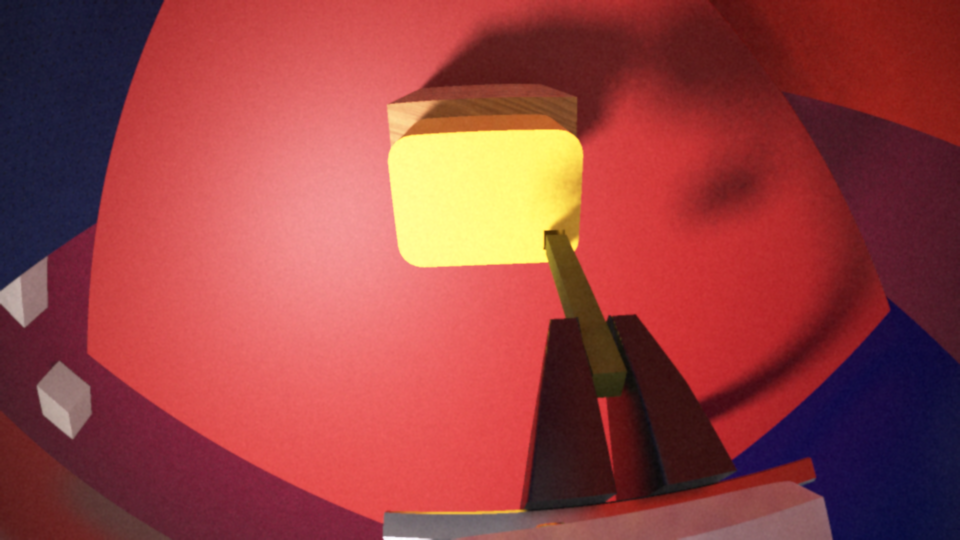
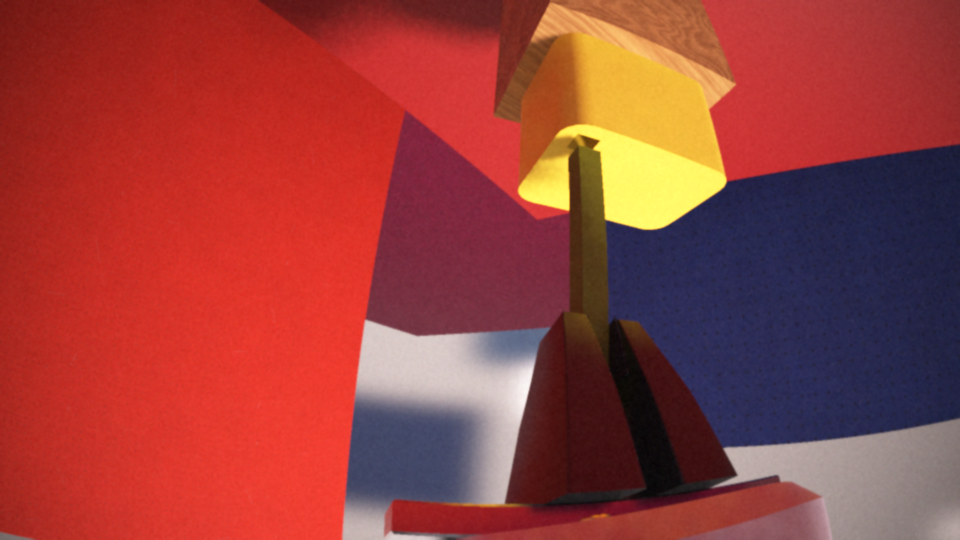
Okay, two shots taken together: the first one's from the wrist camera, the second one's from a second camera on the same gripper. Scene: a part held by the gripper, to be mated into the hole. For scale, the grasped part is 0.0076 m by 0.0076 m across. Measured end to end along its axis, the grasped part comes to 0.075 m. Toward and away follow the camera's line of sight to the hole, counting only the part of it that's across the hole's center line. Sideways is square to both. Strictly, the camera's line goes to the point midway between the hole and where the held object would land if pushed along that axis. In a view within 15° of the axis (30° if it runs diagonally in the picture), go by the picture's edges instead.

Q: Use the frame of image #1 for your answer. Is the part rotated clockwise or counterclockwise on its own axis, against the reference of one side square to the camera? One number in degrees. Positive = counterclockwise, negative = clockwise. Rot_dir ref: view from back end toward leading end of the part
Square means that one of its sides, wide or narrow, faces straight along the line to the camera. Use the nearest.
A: -22
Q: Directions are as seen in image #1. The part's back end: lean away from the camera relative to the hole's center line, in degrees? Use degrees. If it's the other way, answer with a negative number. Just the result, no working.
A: 0
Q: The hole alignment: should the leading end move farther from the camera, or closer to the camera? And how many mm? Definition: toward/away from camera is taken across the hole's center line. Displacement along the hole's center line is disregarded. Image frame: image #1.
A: 0.0 mm
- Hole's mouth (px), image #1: (554, 239)
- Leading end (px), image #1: (555, 244)
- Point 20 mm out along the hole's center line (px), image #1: (563, 263)
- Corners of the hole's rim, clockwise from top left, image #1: (543, 230), (565, 229), (564, 249), (543, 249)
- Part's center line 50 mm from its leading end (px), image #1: (585, 321)
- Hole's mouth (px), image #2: (583, 144)
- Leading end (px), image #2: (584, 154)
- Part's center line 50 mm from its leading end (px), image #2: (588, 313)
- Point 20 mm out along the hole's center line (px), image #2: (586, 198)
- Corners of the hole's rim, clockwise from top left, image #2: (577, 133), (601, 140), (588, 154), (566, 147)
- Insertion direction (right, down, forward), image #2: [0.08, -0.94, 0.33]
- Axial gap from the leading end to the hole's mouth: 4.2 mm
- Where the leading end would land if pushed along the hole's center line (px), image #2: (583, 144)
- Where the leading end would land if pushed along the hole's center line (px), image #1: (554, 239)
